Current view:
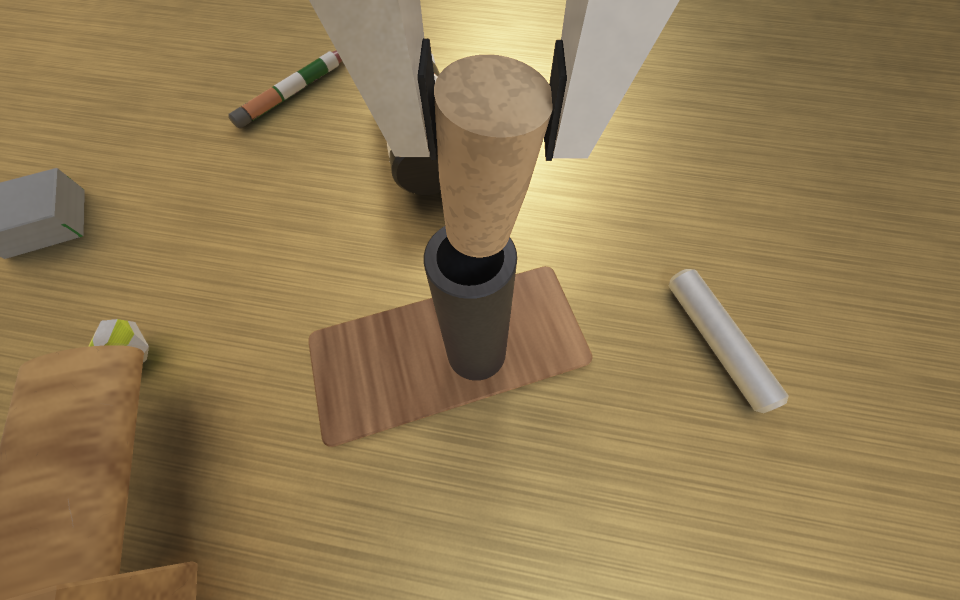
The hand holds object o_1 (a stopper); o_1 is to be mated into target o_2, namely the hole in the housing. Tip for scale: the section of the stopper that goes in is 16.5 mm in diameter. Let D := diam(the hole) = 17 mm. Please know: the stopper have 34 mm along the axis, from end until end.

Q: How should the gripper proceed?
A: Tilt the stopper's rear end 5° left, pivoting on its bottom. Move the stopper 2 mm left and 2 mm farther from the camera. Then push it straight in.
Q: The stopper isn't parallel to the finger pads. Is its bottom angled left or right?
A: Left
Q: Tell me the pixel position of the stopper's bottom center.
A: (478, 230)
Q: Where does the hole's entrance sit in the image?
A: (470, 255)
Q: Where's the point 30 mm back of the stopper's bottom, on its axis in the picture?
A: (492, 114)
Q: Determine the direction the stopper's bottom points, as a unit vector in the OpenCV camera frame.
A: [-0.09, 0.44, 0.90]
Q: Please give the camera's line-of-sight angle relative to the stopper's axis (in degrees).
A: 36°
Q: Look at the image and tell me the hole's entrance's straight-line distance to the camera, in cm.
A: 10.5 cm
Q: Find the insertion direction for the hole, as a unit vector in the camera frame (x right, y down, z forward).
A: [0.00, 0.45, 0.89]
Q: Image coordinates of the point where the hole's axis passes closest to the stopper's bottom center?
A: (468, 221)
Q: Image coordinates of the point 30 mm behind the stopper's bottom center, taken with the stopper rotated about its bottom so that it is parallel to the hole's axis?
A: (474, 112)
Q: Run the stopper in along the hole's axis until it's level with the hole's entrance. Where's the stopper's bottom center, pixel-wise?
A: (479, 263)
